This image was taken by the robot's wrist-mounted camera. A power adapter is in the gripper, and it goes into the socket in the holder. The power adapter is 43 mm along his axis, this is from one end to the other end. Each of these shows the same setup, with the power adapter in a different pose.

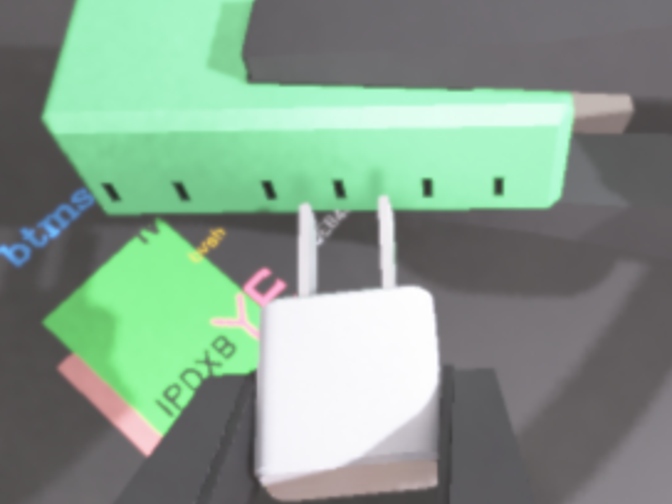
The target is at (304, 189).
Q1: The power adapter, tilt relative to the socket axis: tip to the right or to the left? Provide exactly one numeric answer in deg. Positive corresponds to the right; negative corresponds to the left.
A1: -4
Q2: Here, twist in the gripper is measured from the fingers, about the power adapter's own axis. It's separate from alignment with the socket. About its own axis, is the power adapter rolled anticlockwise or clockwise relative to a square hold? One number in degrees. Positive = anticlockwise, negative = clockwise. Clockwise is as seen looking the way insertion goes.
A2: 0
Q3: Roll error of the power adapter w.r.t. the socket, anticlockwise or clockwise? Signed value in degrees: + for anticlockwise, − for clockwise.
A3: 1
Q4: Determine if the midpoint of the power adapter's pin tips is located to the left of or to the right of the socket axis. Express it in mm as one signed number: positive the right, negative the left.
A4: 7
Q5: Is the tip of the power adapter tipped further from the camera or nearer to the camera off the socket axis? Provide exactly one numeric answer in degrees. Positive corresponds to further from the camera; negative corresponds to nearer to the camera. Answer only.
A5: 1
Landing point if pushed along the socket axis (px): (350, 153)

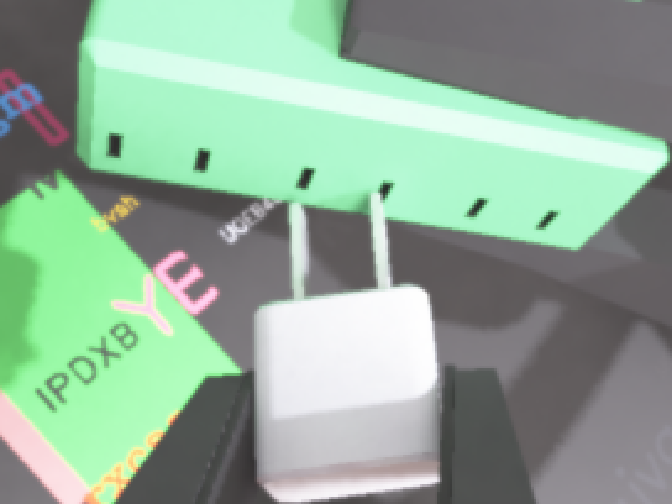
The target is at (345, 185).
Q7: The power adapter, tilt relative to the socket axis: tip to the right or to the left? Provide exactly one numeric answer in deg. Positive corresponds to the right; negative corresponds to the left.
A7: -7
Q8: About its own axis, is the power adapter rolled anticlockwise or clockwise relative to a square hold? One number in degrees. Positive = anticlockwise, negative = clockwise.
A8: 0
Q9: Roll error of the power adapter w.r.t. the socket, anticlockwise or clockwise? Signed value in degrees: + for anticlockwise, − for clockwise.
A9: 22
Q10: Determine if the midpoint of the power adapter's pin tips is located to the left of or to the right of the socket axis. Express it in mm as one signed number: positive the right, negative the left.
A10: -1
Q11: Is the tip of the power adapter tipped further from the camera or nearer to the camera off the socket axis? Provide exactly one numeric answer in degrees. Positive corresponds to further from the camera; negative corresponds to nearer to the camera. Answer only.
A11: -1
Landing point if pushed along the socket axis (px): (337, 199)

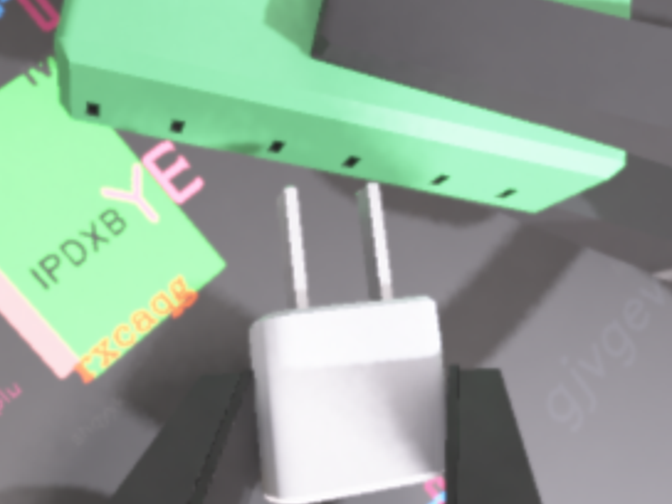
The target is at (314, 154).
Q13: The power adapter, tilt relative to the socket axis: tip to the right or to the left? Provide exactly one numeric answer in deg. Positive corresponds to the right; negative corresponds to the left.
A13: -14
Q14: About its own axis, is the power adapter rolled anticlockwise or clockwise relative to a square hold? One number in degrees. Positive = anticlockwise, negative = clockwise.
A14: -24
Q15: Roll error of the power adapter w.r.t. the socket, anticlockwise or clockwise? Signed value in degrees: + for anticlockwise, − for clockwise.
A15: -1
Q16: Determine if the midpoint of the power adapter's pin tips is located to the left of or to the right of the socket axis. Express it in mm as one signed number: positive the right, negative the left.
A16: 3
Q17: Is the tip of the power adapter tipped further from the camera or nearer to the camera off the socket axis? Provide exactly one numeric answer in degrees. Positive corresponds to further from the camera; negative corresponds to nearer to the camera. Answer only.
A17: -1
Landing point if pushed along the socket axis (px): (334, 137)

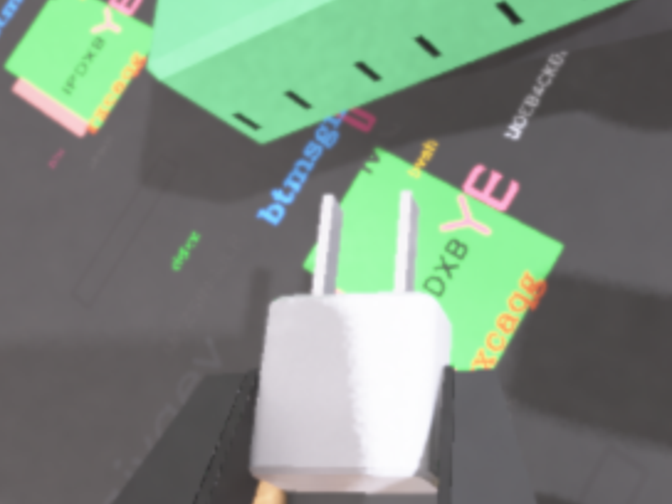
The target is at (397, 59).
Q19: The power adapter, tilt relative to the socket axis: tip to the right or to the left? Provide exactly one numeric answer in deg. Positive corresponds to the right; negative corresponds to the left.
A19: 4
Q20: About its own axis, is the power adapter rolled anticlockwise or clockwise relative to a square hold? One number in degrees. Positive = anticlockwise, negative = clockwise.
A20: 9
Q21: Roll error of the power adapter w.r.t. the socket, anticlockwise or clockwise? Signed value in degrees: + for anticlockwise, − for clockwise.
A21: -21
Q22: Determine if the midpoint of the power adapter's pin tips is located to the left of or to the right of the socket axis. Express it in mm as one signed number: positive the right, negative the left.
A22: -4
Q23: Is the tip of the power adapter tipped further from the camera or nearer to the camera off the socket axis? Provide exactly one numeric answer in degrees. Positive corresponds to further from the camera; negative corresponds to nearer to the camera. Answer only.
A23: -3
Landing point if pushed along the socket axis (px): (373, 63)
